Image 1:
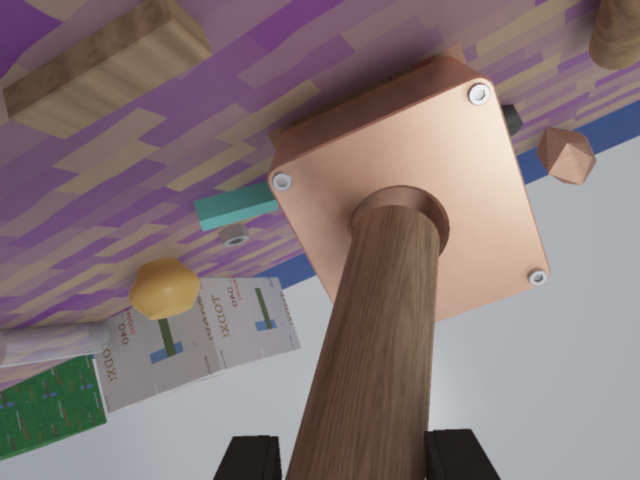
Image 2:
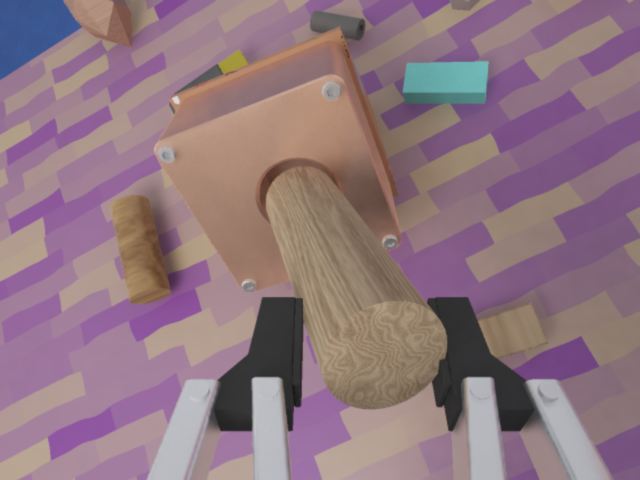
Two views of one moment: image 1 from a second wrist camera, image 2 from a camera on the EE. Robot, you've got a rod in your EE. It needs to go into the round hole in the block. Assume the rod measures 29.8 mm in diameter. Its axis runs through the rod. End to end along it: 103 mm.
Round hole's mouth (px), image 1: [398, 233]
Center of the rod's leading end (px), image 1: [395, 240]
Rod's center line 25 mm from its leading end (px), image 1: [387, 289]
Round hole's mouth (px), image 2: [299, 197]
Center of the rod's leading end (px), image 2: [302, 201]
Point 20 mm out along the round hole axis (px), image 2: [297, 224]
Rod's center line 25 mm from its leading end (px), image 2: [314, 225]
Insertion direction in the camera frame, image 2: [0.00, -0.58, 0.81]
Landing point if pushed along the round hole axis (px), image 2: [302, 196]
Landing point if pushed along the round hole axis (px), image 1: [394, 235]
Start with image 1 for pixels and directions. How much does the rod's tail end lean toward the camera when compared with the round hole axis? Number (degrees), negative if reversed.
-8
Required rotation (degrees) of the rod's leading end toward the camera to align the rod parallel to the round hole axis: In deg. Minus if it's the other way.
-8
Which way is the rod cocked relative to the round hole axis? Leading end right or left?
Right
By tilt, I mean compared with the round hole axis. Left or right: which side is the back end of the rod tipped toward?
Left
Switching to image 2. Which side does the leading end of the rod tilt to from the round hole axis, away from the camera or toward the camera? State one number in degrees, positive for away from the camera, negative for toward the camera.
12
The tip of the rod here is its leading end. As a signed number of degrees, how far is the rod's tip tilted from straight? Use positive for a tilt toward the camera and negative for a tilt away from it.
-12°
